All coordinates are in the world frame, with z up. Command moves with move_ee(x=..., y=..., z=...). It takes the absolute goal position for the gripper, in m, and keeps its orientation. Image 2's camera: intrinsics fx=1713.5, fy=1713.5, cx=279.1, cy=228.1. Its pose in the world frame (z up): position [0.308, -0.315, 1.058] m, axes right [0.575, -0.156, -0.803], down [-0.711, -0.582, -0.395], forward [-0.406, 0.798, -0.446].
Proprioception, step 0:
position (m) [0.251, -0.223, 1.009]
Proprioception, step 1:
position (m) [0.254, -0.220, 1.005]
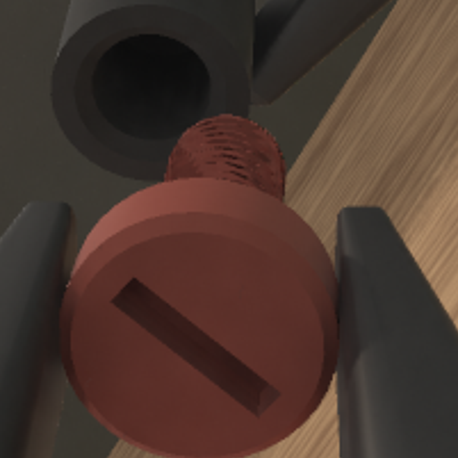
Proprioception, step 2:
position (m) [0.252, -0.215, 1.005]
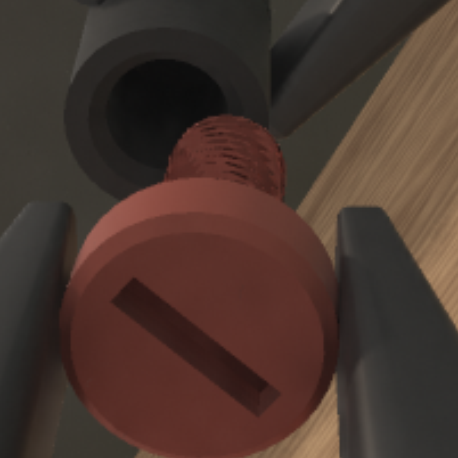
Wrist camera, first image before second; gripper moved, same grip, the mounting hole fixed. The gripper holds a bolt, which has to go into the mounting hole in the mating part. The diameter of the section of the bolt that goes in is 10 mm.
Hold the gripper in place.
move_ee(x=0.252, y=-0.215, z=1.005)

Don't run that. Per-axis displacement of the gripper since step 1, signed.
[-0.002, 0.005, 0.000]

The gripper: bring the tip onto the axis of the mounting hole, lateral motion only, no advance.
move_ee(x=0.252, y=-0.214, z=1.011)
